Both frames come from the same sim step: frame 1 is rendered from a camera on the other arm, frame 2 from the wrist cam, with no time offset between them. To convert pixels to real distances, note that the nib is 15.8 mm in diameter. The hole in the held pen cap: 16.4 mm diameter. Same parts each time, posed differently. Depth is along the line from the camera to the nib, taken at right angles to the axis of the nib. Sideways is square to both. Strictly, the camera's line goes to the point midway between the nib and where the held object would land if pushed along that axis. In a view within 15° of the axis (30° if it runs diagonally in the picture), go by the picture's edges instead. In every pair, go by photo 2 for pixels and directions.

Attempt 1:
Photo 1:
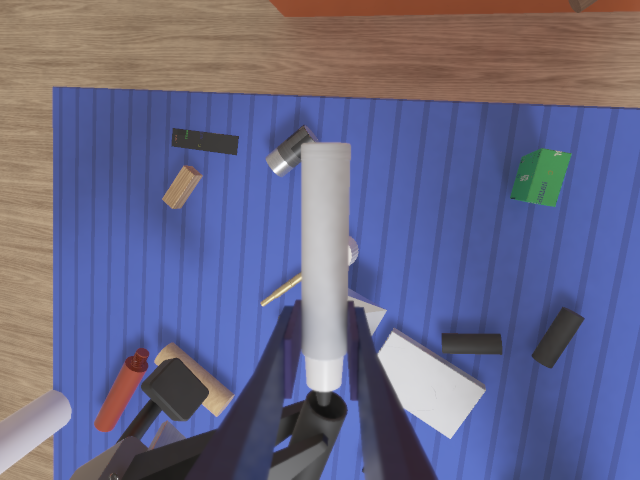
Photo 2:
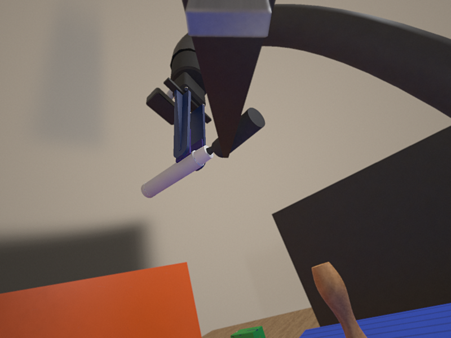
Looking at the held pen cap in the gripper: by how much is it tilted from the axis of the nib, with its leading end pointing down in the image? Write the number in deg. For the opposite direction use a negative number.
6.6
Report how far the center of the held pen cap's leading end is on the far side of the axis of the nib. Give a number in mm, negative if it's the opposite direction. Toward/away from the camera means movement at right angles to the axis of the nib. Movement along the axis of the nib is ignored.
-3
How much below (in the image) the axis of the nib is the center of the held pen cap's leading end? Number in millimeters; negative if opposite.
4
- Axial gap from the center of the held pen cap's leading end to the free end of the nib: 3 mm

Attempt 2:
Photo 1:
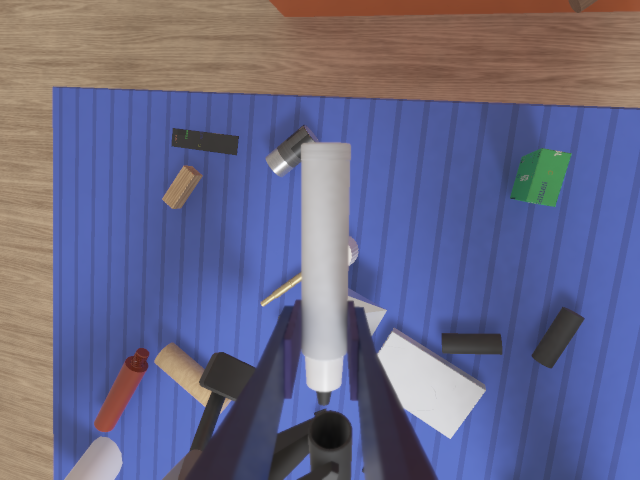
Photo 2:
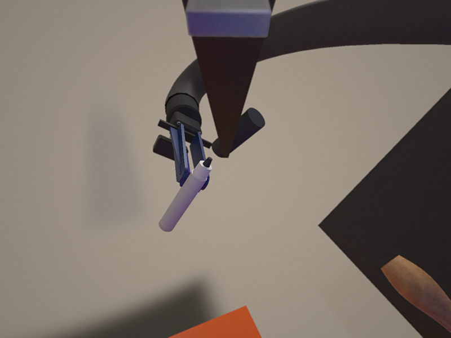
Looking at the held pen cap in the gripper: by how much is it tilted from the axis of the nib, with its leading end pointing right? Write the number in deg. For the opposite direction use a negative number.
-11.4
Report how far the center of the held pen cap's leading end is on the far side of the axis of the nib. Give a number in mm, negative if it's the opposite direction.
1
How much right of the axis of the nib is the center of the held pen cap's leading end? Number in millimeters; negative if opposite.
3
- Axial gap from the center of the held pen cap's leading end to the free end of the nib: 13 mm

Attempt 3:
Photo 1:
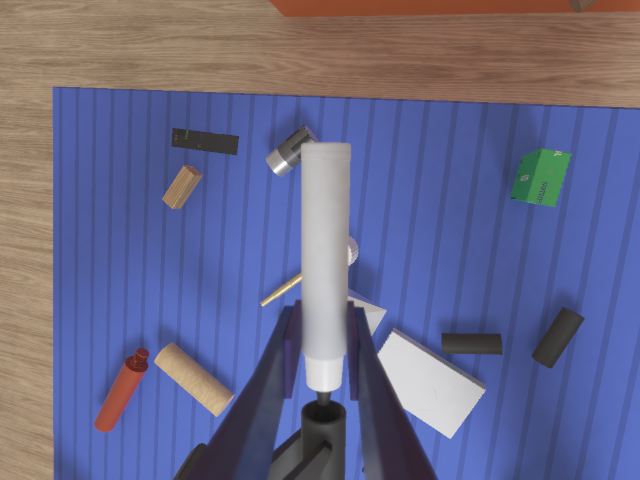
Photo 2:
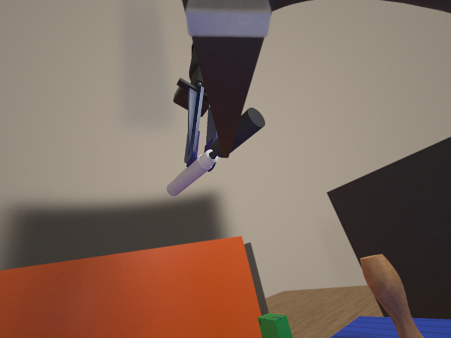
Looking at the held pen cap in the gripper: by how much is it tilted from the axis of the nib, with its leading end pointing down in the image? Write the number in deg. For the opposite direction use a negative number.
0.0
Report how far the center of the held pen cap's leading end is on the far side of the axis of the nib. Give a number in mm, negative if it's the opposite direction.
0
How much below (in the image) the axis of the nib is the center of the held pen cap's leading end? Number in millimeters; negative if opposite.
0
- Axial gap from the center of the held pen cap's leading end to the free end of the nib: 4 mm

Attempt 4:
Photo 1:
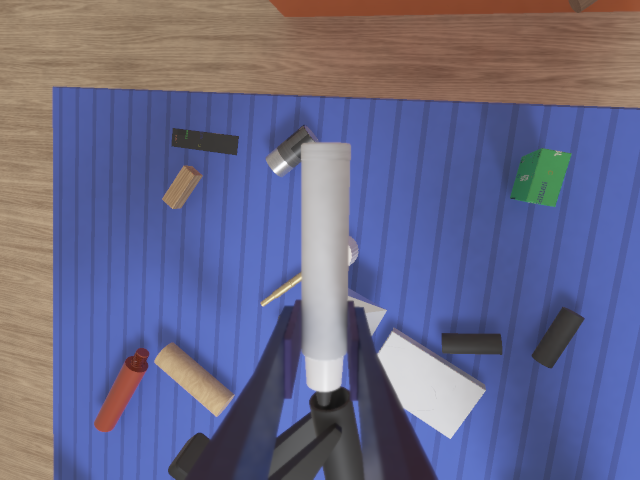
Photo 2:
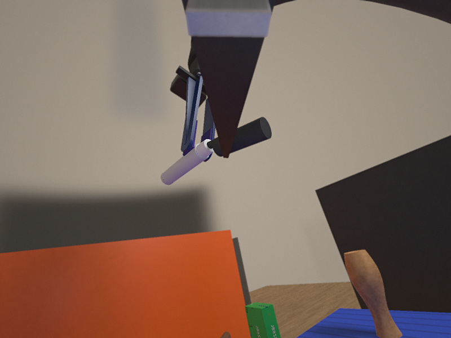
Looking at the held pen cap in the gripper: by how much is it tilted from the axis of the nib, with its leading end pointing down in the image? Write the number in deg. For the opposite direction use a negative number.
-10.9
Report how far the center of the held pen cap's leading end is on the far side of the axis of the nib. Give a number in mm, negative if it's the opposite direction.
-5
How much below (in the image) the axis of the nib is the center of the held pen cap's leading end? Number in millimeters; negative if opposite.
7
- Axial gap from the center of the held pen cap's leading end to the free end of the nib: 3 mm

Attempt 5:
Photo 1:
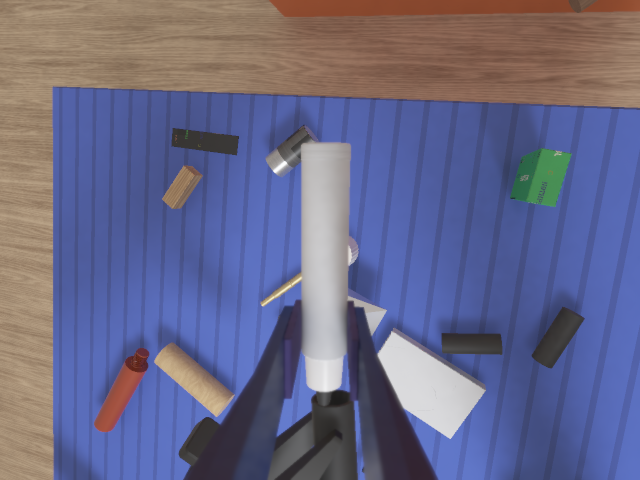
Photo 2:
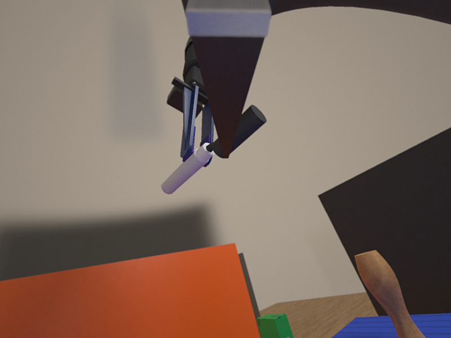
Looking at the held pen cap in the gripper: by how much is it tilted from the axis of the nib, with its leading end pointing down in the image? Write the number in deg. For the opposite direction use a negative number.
1.1
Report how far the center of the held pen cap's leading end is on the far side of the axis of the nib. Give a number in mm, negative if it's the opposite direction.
-6
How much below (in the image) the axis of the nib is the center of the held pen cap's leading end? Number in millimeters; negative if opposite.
8
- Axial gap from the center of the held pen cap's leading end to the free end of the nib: 3 mm

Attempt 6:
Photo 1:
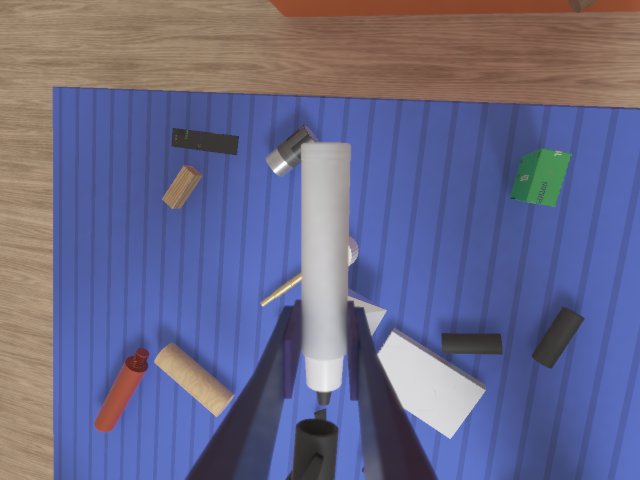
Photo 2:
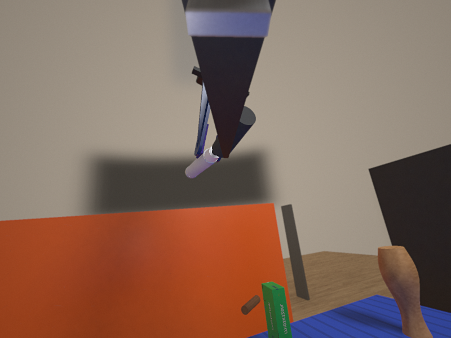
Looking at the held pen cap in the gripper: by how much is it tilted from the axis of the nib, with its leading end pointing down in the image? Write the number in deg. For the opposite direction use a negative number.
9.3
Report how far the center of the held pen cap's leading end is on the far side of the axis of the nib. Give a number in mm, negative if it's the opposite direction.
-8
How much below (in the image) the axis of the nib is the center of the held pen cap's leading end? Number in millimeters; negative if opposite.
2
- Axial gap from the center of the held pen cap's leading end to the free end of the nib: 16 mm
